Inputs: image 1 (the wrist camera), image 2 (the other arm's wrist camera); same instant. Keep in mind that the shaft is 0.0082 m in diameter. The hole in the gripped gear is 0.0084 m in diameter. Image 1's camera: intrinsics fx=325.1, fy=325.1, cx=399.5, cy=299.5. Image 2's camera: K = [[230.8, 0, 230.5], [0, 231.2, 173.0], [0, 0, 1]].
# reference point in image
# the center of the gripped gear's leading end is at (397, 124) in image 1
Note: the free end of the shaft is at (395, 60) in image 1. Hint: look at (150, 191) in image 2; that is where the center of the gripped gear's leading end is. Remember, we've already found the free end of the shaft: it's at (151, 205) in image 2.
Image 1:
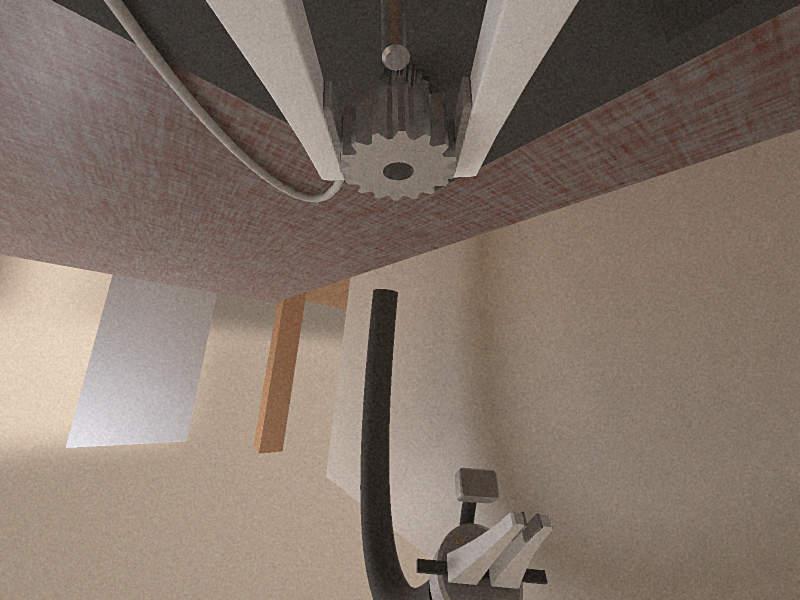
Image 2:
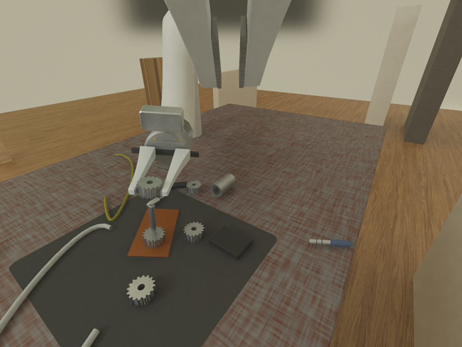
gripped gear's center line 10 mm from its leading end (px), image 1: (398, 156)
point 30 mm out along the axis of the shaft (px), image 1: (397, 152)
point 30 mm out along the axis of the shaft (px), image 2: (150, 186)
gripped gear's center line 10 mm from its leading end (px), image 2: (150, 185)
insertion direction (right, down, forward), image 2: [-0.10, 0.87, 0.48]
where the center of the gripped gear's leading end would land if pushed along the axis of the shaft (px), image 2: (151, 205)
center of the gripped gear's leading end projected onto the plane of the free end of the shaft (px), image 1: (396, 60)
